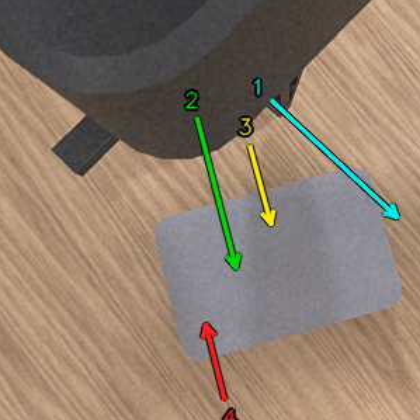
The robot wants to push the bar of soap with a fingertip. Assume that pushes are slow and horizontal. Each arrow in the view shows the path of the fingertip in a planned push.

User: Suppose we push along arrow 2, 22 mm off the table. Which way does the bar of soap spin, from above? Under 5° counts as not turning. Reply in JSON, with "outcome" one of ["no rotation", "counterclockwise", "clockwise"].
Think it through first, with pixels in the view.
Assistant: The push goes from (197, 118) to (235, 267).
In the view, it goes mostly down.
The center of mass is at (278, 261).
The push's line passes left of the center of mass.
Pushing down, left of the center of mass, turns it counterclockwise.
Answer: {"outcome": "counterclockwise"}
